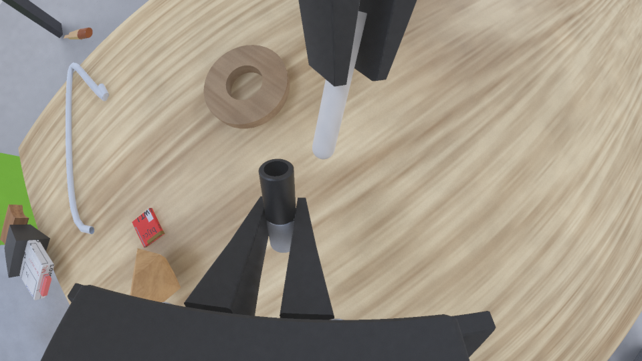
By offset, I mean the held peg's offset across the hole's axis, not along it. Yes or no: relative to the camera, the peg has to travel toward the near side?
No
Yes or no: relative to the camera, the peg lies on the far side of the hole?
No
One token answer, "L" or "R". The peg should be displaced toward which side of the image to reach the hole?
L
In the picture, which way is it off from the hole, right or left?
right
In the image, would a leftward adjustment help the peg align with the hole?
Yes
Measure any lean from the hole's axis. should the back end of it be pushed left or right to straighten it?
left
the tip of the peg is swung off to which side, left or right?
left
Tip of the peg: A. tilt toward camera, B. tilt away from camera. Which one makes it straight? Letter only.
B
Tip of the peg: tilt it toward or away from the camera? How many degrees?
Away, 5°
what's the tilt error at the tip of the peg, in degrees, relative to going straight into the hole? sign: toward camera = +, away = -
+5°
